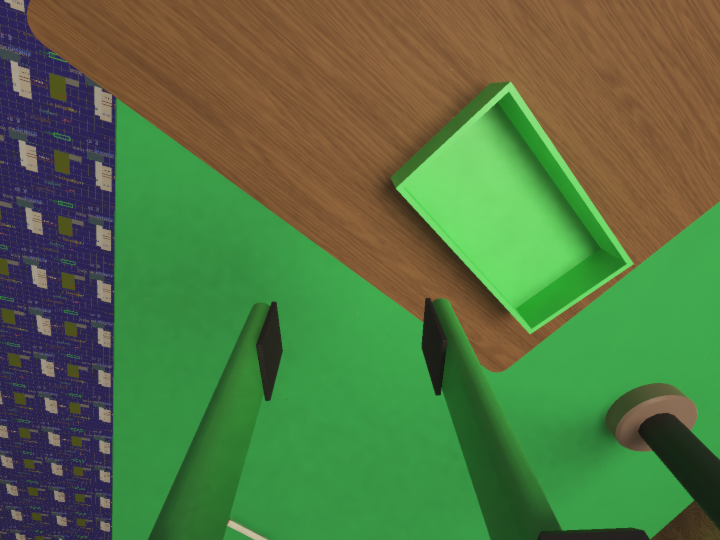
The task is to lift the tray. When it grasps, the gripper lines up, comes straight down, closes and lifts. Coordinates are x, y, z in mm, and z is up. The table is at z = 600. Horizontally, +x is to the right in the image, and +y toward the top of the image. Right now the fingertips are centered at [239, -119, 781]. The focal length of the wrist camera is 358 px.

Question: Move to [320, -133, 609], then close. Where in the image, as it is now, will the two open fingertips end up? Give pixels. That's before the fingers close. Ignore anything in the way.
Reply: [412, 218] and [477, 217]

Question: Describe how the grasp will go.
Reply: It's held firmly, and lifts cleanly.

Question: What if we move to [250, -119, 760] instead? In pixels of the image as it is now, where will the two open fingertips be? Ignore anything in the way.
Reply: [311, 299] and [437, 296]

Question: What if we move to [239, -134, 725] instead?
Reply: [299, 288] and [400, 286]
